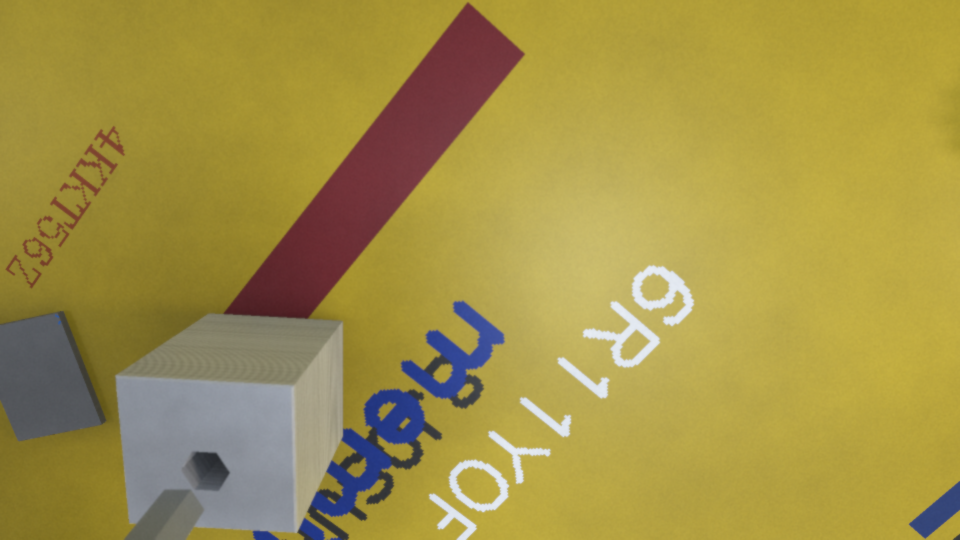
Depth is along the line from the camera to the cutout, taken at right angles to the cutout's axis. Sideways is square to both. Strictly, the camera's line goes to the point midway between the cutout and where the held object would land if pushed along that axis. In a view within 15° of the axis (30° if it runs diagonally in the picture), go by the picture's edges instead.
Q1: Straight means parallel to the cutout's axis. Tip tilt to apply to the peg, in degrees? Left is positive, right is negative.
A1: -2°

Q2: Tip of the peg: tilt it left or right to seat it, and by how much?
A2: Right by 2°

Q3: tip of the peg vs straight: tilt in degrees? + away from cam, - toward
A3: +7°

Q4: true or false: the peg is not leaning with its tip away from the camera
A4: false

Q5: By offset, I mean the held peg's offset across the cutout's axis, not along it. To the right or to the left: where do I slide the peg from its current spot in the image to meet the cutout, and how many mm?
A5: To the left, 1 mm
